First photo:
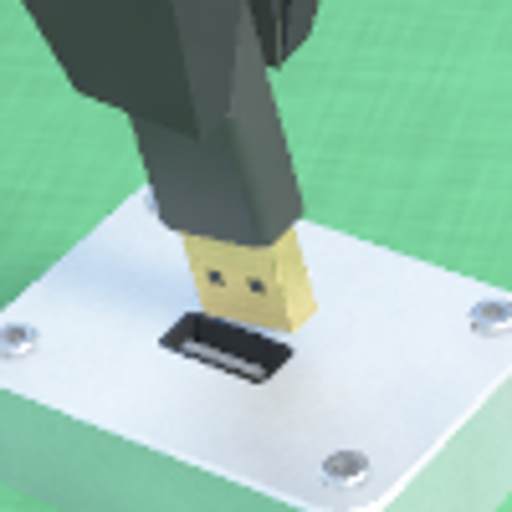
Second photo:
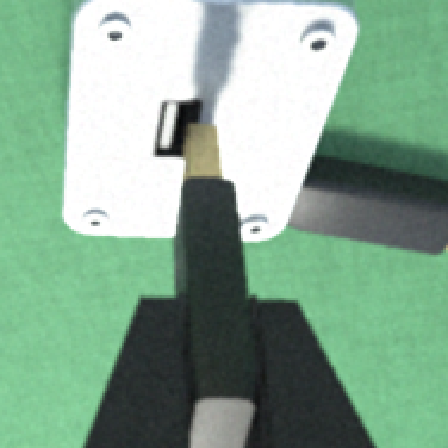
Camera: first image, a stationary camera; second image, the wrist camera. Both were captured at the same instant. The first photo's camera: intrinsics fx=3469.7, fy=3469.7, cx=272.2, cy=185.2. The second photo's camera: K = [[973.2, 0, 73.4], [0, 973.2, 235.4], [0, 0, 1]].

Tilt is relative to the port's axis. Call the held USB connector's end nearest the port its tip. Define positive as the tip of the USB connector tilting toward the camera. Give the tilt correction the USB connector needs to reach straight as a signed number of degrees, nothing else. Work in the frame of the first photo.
-4

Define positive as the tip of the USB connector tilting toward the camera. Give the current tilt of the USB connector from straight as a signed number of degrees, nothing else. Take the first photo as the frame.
4

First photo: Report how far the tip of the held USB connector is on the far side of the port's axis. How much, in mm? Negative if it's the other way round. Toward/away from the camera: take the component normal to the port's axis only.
1

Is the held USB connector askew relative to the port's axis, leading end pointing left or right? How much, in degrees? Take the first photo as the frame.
6 degrees right

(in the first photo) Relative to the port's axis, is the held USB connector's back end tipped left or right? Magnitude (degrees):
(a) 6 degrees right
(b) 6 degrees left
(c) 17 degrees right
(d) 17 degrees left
b

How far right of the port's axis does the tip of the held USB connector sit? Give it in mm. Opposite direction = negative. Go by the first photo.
4

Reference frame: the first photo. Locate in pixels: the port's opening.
(225, 347)

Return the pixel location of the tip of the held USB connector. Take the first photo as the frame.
(260, 312)

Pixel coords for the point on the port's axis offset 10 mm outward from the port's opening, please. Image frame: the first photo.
(214, 271)

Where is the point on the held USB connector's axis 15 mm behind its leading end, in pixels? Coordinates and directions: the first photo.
(226, 195)

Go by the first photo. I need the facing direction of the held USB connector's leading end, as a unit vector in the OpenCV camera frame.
[0.23, 0.81, 0.54]

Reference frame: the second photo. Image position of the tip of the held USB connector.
(199, 153)

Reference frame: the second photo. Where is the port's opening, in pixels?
(174, 130)

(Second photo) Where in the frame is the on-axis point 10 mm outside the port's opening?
(177, 183)

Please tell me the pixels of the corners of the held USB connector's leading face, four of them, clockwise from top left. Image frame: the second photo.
(188, 122), (219, 123), (209, 183), (180, 182)

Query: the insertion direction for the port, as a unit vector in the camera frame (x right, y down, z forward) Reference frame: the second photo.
[0.02, -0.82, 0.57]

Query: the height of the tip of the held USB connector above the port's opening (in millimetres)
3

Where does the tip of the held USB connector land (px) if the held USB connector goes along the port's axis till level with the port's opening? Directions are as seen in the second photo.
(198, 140)

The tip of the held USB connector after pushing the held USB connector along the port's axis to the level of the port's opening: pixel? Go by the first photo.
(263, 332)
